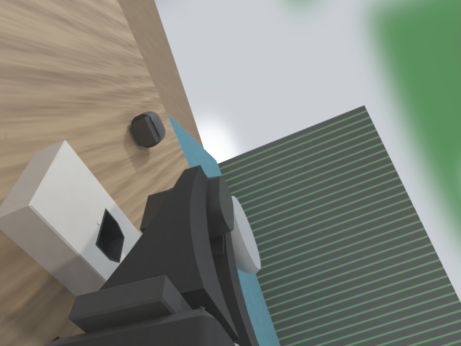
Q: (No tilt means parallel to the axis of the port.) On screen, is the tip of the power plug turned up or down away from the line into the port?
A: up

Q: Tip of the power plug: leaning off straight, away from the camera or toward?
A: Away

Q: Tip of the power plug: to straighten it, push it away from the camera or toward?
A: Toward

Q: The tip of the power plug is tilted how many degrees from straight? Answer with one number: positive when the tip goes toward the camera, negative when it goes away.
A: -4°
